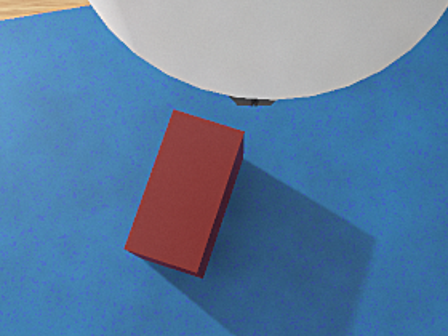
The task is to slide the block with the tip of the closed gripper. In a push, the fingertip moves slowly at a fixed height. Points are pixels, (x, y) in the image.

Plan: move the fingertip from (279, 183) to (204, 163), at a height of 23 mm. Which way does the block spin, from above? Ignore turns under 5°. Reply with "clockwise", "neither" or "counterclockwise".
counterclockwise
